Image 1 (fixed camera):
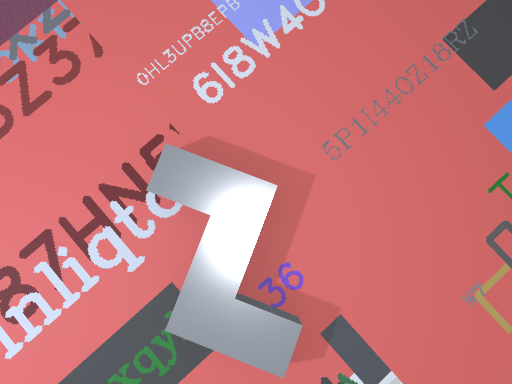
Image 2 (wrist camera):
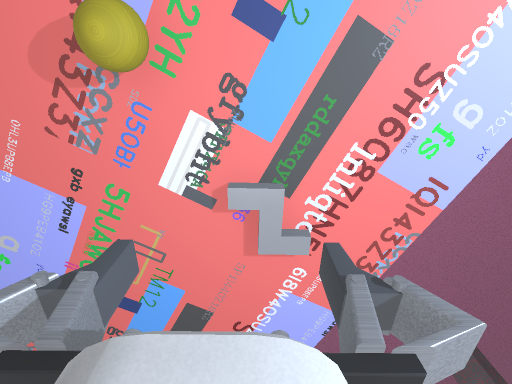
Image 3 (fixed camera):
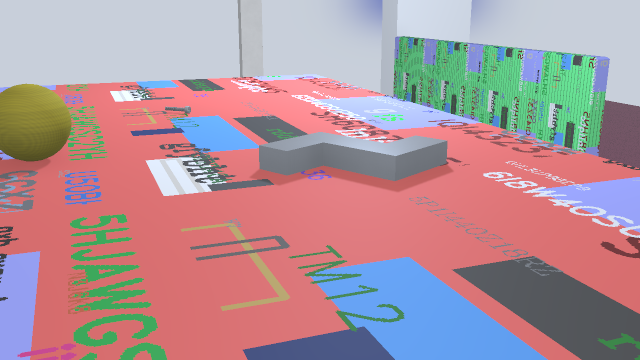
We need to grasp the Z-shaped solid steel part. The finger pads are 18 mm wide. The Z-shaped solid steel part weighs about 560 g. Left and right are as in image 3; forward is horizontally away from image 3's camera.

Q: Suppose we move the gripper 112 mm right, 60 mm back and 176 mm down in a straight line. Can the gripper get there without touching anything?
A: No.
